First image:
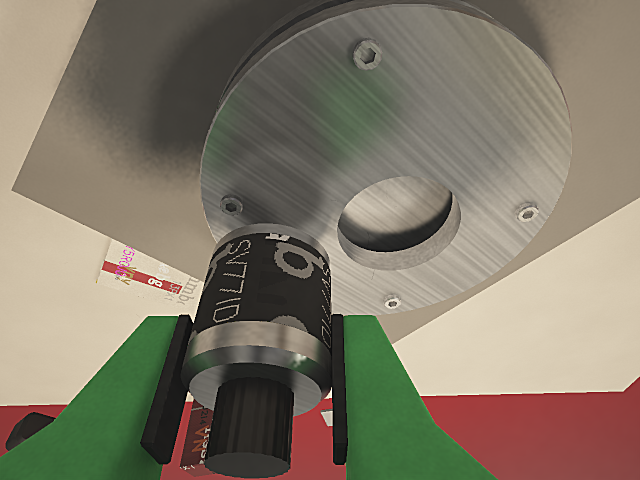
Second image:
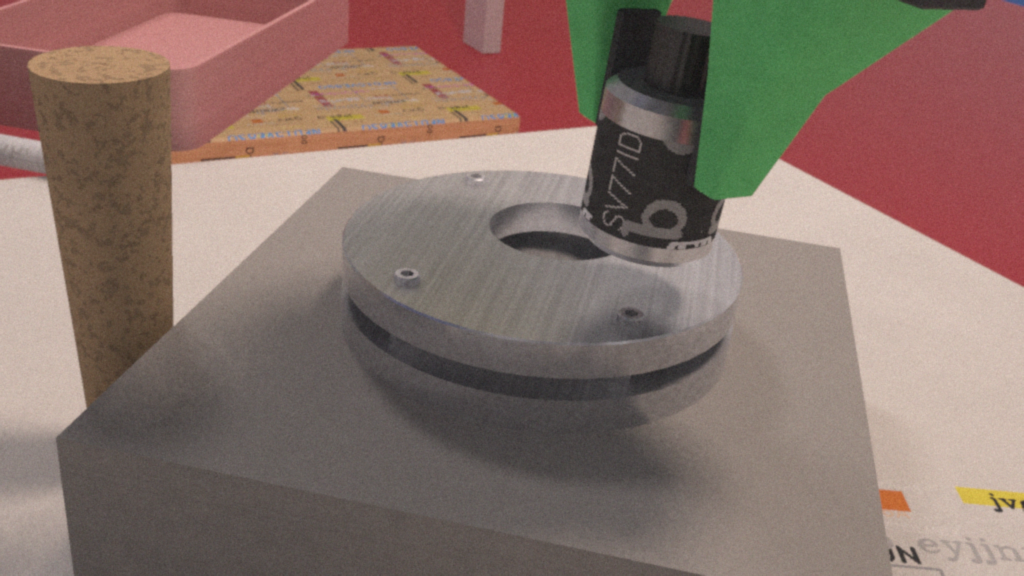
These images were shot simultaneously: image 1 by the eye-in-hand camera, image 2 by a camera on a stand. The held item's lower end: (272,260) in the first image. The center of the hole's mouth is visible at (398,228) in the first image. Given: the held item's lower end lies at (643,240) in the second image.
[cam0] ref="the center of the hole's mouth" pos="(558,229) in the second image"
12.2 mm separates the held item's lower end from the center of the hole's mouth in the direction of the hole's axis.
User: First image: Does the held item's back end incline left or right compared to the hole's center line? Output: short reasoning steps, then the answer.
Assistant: Leading end at (272,260)
30 mm back along its center line: (258,377)
If it were straight, that would be at (264,373)
The difference has a component of 7.5 px left
At about 5.22 px/mm, that's 7.5 / 5.22 = 1.4 mm
Its back end leans asin(1.4 / 30) = 3° that way, so its leading end points right
=> left
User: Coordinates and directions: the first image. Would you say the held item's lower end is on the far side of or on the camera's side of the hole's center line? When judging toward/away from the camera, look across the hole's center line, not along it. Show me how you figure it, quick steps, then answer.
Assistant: The first image: leading end at (272,260), hole at (398,228)
The second image: leading end at (643,240), hole at (558,229)
Let g be the gap along the axis, d the offset away from the first image's camera, and s the offset to the right in the first image
s ≈ -33.0 mm
In the first image it looks -0.6 mm out along the axis: 0.67 g + 0.72 d + 0.16 s = -0.6
In the second image it looks 17.8 mm across the axis (right is positive): 0.76 d - 0.65 s = 17.8
Solving: g = 12.1 mm, d = -4.8 mm
=> camera's side
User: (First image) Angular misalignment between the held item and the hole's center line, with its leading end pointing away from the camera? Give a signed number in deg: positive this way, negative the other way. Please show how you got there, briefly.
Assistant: If it were straight, the held item would be seen about 45° from end-on
It's seen about 48° from end-on
Its back end leans 48 - 45 = 3° away from the camera, so its leading end points towards the camera
=> -3
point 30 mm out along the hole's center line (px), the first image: (423,318)
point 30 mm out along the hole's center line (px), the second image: (573,108)
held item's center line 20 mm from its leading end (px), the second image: (664,150)
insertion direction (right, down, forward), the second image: [-0.09, 0.89, 0.46]
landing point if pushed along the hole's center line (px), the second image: (635,291)
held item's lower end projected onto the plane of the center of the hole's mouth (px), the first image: (274,227)
